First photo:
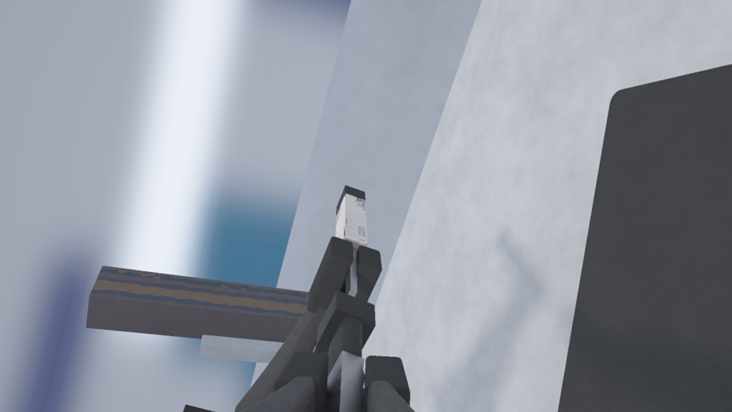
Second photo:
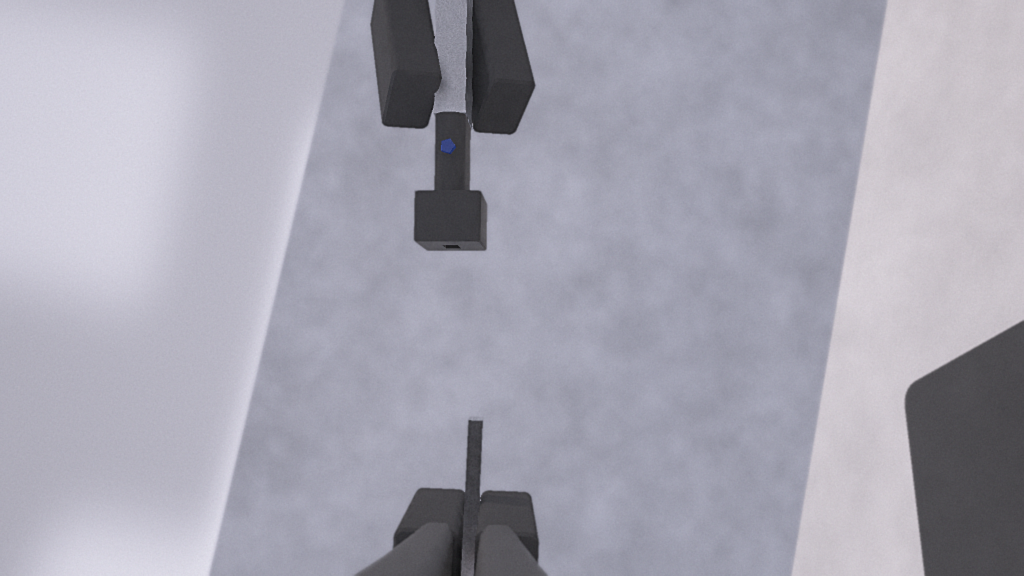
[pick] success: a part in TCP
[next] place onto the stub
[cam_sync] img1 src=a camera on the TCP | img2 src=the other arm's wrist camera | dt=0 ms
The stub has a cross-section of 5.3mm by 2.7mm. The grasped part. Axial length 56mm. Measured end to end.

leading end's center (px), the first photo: (346, 316)
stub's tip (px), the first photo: (351, 295)
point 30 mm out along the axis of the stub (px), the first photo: (351, 349)
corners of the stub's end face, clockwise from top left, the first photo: (350, 289), (357, 291), (352, 302), (345, 300)
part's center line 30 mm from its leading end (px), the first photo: (343, 384)
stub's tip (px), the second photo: (476, 418)
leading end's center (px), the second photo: (451, 246)
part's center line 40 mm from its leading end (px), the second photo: (454, 50)
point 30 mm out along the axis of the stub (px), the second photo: (483, 252)
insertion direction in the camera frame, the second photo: [-0.04, 1.00, -0.04]
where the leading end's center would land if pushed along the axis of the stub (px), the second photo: (444, 408)
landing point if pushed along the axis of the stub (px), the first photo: (346, 262)
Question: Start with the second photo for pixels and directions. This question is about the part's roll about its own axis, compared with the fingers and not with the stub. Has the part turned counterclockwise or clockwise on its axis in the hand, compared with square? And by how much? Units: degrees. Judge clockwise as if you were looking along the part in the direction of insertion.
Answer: clockwise, 22°
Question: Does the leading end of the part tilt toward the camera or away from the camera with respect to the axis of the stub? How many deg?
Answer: toward, 2°
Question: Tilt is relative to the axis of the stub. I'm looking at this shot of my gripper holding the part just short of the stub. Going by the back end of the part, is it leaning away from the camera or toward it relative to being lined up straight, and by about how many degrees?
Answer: Away from the camera, 2°
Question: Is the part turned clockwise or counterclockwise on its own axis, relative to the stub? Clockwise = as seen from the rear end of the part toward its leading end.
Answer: clockwise
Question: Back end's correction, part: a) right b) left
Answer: a
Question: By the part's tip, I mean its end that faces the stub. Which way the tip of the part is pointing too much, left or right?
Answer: It points too much to the right.
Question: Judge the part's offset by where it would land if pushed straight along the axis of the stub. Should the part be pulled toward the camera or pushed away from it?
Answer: pulled
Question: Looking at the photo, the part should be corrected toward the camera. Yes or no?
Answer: Yes
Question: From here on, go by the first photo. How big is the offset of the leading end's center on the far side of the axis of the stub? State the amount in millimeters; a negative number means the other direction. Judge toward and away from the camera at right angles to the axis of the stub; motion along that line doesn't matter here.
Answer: -15
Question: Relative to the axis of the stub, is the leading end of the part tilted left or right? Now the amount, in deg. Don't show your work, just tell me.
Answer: right, 1°
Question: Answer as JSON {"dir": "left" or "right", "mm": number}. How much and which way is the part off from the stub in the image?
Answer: {"dir": "left", "mm": 2}
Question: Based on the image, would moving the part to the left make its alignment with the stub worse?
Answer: Yes
